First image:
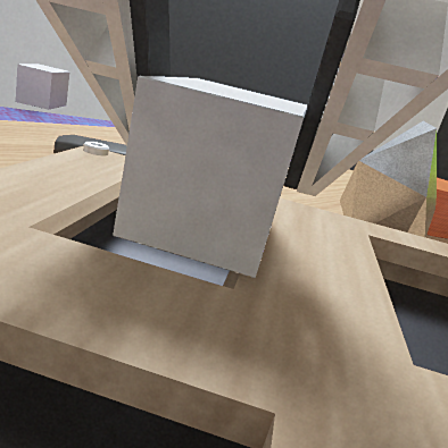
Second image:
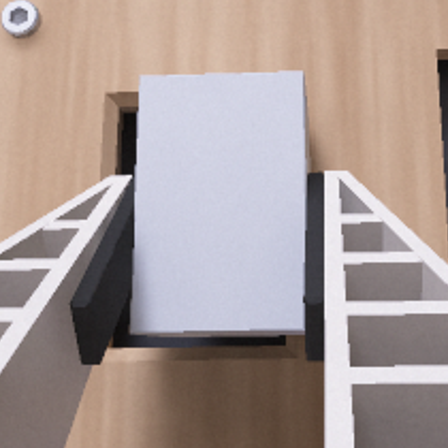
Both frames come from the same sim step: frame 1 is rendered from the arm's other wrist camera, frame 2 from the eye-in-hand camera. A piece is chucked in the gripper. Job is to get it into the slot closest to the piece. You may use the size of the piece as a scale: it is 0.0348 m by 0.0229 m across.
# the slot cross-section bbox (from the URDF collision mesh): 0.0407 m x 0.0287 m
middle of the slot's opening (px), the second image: (196, 219)
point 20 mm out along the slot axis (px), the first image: (191, 111)
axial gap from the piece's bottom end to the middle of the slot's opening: 1.1 mm
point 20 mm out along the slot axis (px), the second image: (171, 195)
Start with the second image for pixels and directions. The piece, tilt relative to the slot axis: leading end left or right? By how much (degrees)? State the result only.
0°
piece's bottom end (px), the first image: (206, 226)
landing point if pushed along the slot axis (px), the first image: (204, 231)
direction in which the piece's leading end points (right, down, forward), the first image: [-0.21, 0.89, 0.41]
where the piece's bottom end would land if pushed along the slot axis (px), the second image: (241, 226)
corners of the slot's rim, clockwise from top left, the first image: (46, 227), (135, 179), (254, 212), (222, 280)
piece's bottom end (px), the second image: (240, 225)
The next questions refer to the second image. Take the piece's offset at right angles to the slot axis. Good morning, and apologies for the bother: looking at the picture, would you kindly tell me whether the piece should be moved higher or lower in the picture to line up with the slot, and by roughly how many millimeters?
Higher, by 1.3 mm
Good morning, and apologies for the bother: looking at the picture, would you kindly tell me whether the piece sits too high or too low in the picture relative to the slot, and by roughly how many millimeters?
Too low, by 1.3 mm
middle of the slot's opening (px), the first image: (169, 218)
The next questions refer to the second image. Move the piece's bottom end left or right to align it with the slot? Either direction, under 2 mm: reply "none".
left
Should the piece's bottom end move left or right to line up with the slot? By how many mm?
7.4 mm left
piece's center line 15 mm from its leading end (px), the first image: (225, 145)
